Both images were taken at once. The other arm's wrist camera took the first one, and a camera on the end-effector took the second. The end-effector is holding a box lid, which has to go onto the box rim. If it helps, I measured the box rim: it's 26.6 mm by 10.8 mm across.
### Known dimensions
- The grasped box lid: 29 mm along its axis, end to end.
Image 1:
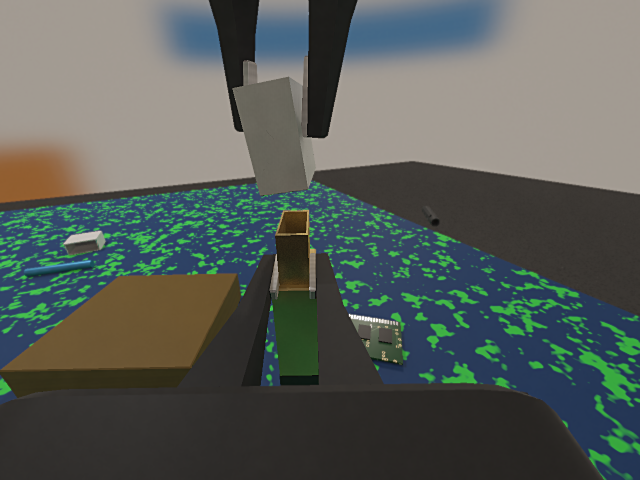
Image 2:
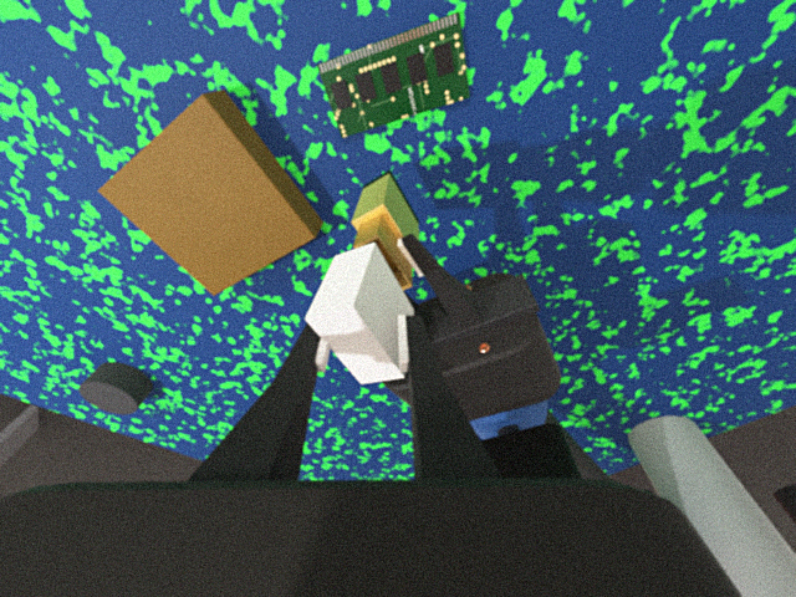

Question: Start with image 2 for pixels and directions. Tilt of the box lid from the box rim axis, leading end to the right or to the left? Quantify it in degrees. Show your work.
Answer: Leading end at (376, 283)
20 mm back along its center line: (364, 325)
If it were straight, that would be at (370, 321)
The difference has a component of 5.7 px to the left
At about 3.31 px/mm, that's 5.7 / 3.31 = 1.7 mm
Its tail end leans asin(1.7 / 20) = 5° that way, so its leading end points to the right
=> right, 5°
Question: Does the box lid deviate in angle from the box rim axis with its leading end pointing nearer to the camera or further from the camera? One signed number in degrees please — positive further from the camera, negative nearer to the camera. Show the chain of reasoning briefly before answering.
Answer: Leading end at (376, 283)
20 mm back along its center line: (364, 325)
If it were straight, that would be at (370, 321)
The difference has a component of 5.6 px further from the camera
At about 2.46 px/mm, that's 5.6 / 2.46 = 2.3 mm
Its tail end leans asin(2.3 / 20) = 7° that way, so its leading end points nearer to the camera
=> -7
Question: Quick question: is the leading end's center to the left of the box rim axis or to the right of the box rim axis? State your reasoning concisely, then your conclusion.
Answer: Leading end at (376, 283), box rim at (383, 267)
Gap along the axis ≈ 14.5 mm
Pushed straight on, it lands at (379, 262)
Its miss has a component of 4.4 px to the left
Scale that way ≈ 2.58 px/mm
Offset = 4.4 / 2.58 = 1.7 mm
=> left
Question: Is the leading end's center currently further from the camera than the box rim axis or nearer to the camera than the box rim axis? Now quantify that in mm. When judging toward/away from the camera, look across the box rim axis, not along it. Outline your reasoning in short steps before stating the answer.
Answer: Image 2: leading end at (376, 283), box rim at (383, 267)
Image 1: leading end at (291, 180), box rim at (294, 221)
Let g be the gap along the axis, d the offset away from image 2's camera, and s the offset to the right in image 2
s ≈ -1.7 mm
In image 2 it looks 6.1 mm out along the axis: 0.53 g + 0.85 d + 0.01 s = 6.1
In image 1 it looks 14.5 mm out along the axis: 0.94 g - 0.25 d - 0.23 s = 14.5
Solving: g = 14.5 mm, d = -1.9 mm
=> nearer, 1.9 mm
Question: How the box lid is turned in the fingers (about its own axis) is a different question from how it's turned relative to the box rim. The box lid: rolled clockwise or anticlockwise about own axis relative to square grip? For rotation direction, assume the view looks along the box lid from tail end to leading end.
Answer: anticlockwise
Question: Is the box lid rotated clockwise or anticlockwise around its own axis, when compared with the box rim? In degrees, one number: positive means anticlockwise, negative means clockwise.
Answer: -5
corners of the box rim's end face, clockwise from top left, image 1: (283, 210), (308, 210), (308, 234), (275, 235)
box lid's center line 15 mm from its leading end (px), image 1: (283, 136)
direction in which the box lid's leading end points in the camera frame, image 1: [0.16, 0.89, 0.43]
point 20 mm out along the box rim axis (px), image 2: (379, 298)
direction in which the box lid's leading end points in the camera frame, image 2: [0.16, -0.67, 0.72]
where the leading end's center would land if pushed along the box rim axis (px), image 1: (294, 219)
